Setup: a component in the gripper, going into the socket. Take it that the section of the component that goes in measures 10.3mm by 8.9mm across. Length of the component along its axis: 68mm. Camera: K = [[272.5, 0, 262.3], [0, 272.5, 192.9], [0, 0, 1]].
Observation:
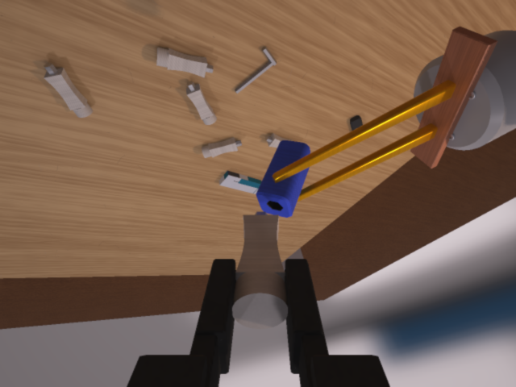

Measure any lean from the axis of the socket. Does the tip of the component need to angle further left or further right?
Further right

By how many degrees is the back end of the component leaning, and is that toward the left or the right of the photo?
12°, toward the right.

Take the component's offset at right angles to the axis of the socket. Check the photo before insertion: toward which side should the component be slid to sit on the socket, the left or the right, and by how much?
The right, 4.8 mm

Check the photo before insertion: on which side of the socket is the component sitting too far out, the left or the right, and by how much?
The left, 4.8 mm

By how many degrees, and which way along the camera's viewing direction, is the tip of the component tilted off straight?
37° away from the camera

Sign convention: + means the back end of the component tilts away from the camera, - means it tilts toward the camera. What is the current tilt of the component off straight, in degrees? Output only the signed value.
-37
